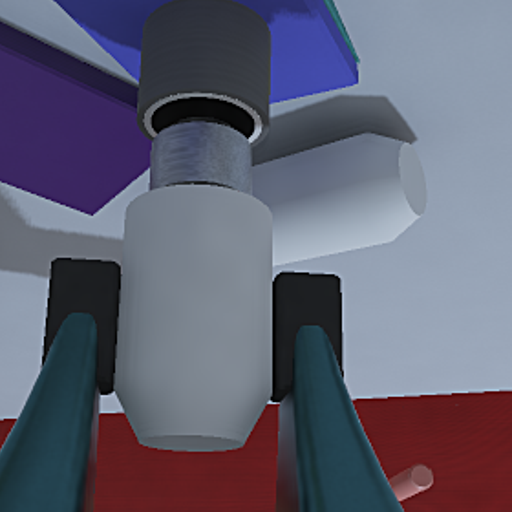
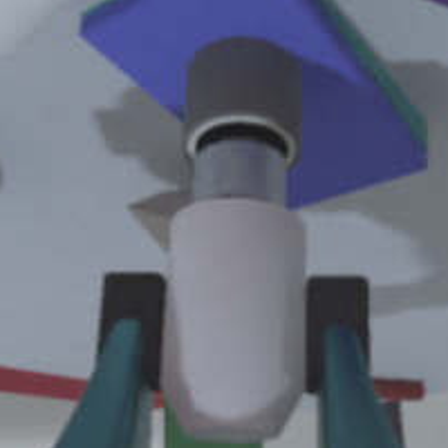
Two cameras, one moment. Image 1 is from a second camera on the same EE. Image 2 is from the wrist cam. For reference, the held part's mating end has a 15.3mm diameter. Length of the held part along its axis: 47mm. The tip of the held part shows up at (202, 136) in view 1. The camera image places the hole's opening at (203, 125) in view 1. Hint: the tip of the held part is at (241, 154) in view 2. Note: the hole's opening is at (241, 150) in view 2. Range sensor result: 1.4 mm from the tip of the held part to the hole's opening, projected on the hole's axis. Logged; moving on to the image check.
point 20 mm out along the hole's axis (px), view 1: (197, 248)
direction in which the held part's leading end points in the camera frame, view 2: [0.02, -0.96, 0.29]
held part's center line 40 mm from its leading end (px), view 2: (233, 386)
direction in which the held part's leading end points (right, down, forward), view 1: [0.02, -0.96, 0.29]
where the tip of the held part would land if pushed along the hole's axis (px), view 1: (202, 128)

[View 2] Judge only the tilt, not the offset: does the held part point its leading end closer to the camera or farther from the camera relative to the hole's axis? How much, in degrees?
closer, 3 deg
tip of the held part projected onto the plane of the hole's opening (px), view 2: (241, 147)
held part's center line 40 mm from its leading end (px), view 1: (193, 390)

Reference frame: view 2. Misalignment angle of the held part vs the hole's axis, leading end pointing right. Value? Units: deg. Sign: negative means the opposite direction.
0

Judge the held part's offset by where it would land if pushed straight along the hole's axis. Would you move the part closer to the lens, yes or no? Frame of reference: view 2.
No

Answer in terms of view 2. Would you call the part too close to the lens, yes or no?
Yes
